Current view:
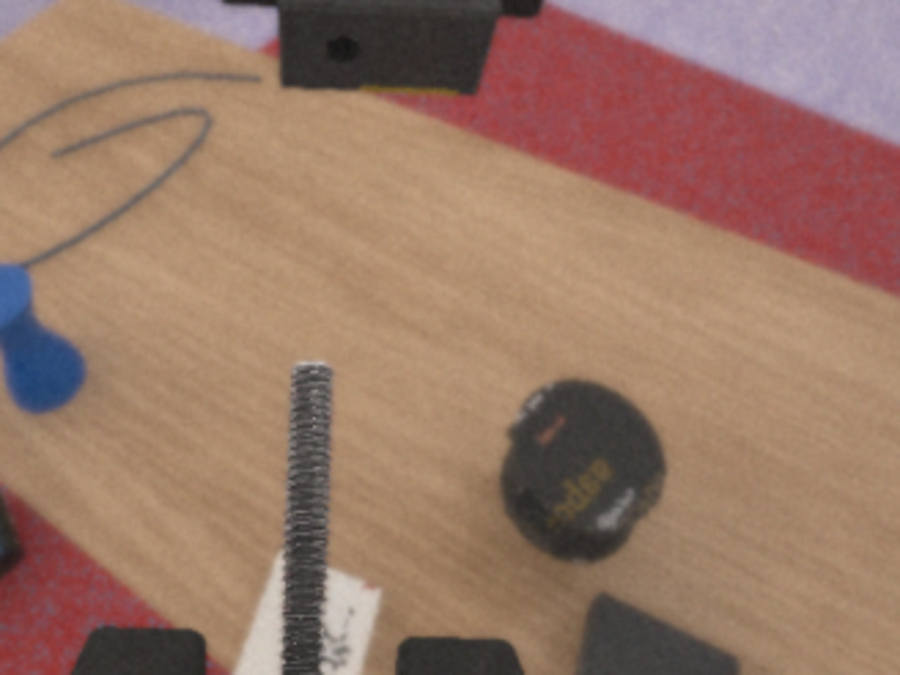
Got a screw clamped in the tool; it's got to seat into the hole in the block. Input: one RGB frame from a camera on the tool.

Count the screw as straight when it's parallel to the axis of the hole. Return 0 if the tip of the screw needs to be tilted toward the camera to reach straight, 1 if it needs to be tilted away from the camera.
1

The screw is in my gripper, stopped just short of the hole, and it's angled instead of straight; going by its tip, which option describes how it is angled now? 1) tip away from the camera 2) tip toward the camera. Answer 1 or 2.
2

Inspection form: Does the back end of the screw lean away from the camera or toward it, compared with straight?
The back end leans 2° away from the camera.

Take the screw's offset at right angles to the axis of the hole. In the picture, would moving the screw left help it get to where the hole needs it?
No
